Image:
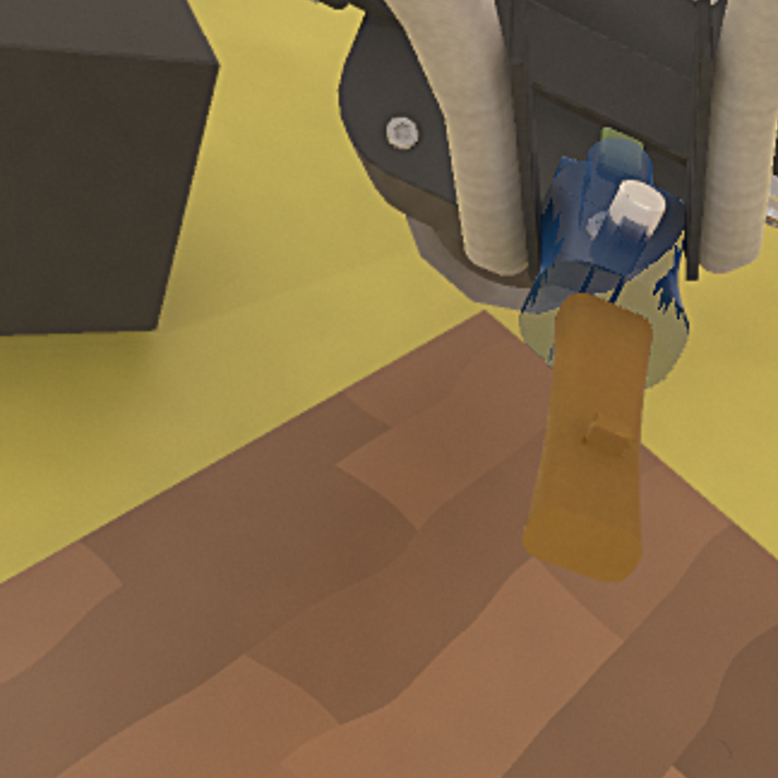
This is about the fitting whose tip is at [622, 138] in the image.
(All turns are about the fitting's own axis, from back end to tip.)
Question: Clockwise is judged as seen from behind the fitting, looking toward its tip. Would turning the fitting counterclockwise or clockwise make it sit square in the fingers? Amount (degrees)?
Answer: counterclockwise, 25°
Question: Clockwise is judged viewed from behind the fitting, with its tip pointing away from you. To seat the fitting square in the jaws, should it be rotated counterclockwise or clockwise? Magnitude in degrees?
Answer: counterclockwise, 25°
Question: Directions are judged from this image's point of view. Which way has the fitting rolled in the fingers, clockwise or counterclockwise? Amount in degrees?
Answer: clockwise, 25°
